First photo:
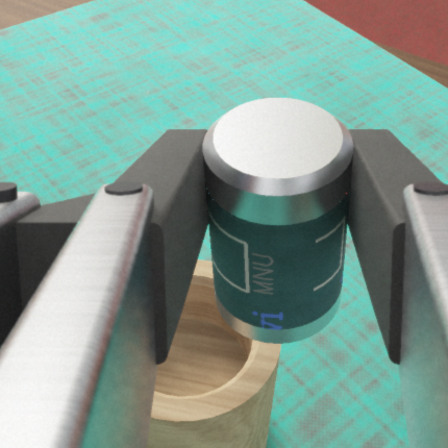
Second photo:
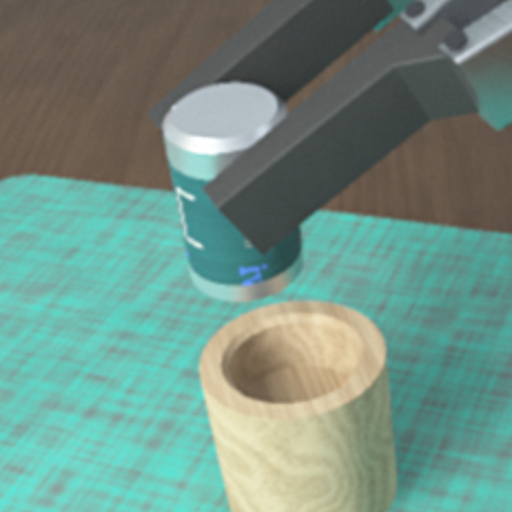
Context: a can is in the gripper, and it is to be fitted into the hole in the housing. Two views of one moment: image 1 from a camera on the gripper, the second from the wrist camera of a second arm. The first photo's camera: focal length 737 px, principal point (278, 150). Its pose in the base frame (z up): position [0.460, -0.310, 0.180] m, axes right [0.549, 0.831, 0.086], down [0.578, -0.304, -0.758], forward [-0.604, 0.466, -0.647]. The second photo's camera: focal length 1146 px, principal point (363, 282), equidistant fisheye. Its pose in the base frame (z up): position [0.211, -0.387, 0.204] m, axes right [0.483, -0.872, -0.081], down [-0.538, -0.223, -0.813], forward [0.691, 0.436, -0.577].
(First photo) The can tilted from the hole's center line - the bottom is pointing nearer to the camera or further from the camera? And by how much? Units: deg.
Nearer, 1°
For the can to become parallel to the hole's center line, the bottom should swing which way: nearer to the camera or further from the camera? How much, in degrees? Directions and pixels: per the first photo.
Further, 1°
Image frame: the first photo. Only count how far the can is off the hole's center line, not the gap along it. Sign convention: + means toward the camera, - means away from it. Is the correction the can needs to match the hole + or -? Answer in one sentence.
The correction is +.
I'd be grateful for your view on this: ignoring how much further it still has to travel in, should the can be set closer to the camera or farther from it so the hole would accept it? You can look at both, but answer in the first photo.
closer
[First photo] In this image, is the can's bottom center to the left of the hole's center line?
No
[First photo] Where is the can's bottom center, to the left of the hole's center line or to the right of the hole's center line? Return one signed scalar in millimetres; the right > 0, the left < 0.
19.3
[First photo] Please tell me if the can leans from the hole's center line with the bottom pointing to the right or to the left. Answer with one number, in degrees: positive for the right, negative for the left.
5
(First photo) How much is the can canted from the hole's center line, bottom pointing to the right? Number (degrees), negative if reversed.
5
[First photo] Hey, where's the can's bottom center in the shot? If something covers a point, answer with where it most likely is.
(278, 297)
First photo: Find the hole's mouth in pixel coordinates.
(186, 332)
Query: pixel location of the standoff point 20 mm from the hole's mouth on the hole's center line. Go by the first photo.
(186, 273)
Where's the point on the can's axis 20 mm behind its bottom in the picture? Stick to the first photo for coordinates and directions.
(278, 231)
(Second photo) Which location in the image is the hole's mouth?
(292, 356)
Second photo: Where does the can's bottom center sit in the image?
(247, 270)
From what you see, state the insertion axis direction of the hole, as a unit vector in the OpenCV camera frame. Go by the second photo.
[0.08, 0.81, 0.58]
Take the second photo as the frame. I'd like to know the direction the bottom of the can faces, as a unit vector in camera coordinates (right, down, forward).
[0.05, 0.76, 0.64]
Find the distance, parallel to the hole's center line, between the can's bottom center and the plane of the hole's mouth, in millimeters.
13.0 mm
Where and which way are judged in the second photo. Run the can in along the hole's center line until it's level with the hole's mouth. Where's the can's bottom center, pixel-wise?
(255, 314)
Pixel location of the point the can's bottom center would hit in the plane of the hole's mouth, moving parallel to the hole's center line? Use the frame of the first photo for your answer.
(273, 333)
